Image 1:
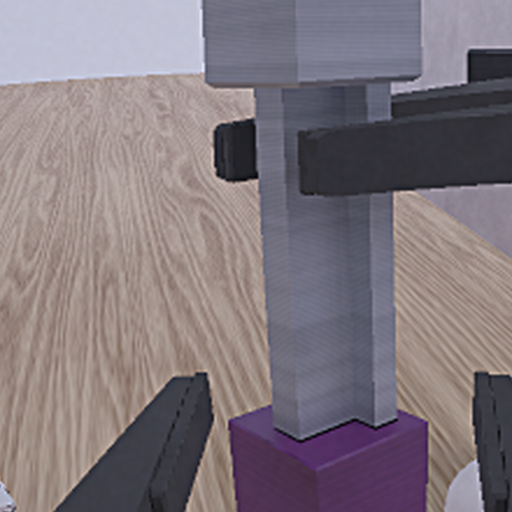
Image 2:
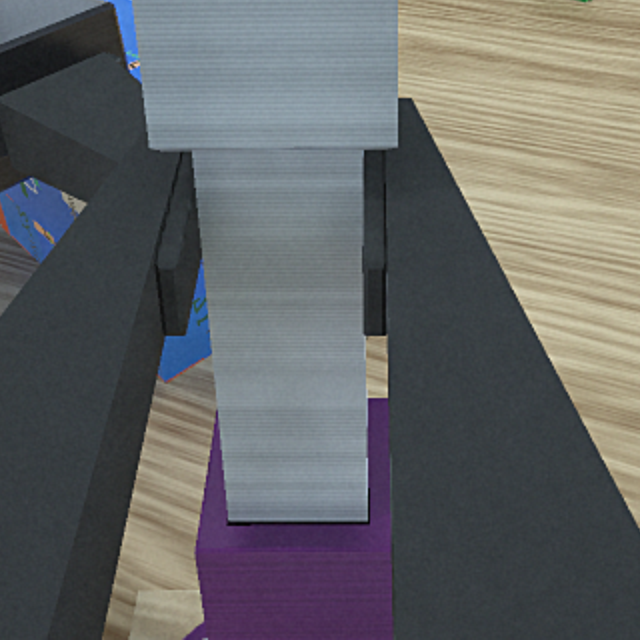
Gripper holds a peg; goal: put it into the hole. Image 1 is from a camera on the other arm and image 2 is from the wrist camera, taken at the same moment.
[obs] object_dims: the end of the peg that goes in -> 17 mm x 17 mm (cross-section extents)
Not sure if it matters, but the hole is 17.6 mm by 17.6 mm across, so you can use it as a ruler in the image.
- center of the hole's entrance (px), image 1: (326, 419)
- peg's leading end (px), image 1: (326, 418)
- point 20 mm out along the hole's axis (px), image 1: (322, 308)
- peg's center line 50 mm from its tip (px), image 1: (313, 121)
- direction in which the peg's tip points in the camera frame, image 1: [0.02, 0.95, 0.33]
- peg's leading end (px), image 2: (301, 464)
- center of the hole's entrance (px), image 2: (301, 467)
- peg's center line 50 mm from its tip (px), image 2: (284, 138)
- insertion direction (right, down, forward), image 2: [0.04, 0.88, 0.47]
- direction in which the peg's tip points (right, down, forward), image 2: [0.02, 0.88, 0.47]
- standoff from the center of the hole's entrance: 0.4 mm
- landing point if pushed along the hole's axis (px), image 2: (301, 466)
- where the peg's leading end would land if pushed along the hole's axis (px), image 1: (326, 420)
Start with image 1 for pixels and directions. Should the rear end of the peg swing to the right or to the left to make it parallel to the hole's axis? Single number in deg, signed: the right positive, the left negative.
0
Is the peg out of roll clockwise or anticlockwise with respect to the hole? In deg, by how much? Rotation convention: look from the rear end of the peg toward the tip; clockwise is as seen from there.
0°
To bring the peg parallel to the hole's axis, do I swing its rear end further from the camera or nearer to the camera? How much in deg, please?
nearer, 1°
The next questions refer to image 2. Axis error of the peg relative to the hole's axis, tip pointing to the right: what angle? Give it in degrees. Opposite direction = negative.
-1
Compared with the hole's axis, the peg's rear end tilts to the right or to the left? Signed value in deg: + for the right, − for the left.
1
